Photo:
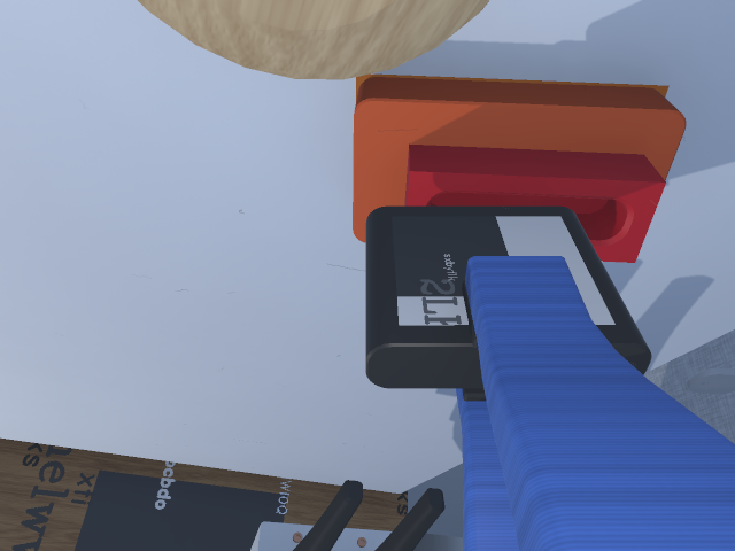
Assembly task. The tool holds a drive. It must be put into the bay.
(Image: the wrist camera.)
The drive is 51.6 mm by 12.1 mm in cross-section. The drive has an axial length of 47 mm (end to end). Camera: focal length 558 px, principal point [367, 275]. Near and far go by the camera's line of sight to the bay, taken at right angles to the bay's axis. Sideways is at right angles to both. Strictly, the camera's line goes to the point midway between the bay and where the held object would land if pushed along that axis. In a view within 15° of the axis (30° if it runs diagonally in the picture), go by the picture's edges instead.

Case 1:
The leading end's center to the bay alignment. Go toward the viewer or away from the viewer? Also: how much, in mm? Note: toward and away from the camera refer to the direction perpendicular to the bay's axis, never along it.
away, 9.5 mm
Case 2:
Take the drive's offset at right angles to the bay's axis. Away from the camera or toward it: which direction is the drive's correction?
Away from the camera.
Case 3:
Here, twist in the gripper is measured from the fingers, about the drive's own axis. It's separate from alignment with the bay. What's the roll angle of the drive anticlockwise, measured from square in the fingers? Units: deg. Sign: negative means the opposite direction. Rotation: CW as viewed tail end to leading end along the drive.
0
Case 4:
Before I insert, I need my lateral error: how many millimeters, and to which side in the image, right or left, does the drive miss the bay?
14.2 mm, left
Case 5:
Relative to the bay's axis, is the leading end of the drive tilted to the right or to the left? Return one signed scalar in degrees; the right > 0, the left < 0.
-2
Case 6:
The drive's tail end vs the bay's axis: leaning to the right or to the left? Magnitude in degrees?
right, 2°
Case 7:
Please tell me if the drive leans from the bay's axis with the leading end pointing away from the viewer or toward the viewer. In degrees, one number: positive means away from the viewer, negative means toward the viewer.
-2
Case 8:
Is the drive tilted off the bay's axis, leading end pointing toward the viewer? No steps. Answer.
yes
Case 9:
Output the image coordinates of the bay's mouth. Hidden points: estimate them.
[527, 219]
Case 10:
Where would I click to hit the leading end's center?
[470, 226]
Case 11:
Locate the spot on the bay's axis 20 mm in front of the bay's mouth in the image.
[542, 263]
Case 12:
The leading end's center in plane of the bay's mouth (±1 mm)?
no
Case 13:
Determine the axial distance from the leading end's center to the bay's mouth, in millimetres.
10.8 mm
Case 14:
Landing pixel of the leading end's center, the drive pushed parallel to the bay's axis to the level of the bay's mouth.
[466, 204]
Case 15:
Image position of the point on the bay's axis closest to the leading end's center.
[535, 241]
